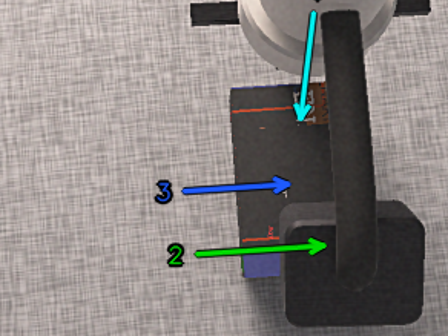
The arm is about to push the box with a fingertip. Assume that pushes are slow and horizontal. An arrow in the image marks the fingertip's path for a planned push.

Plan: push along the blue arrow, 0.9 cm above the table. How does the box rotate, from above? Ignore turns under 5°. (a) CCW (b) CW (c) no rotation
c
